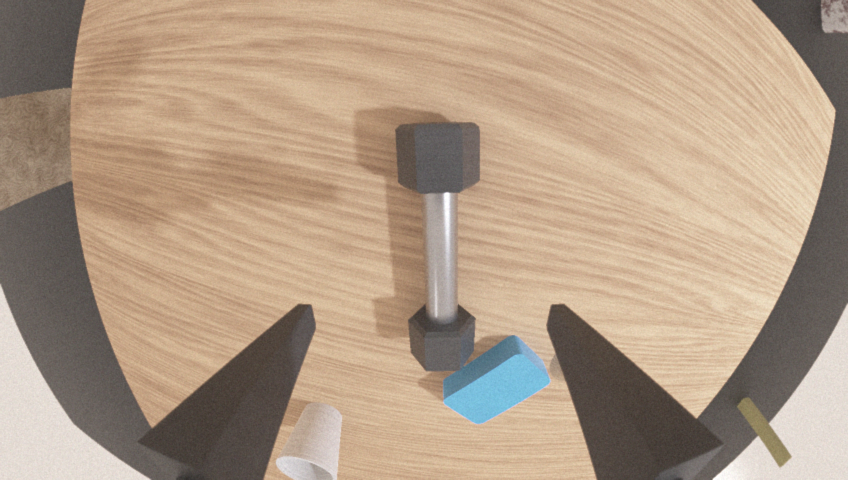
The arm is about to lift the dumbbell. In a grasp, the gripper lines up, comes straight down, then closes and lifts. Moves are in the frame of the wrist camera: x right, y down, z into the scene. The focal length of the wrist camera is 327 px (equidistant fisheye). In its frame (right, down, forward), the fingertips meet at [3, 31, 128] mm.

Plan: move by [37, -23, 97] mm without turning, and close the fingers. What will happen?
It's held firmly, and lifts cleanly.
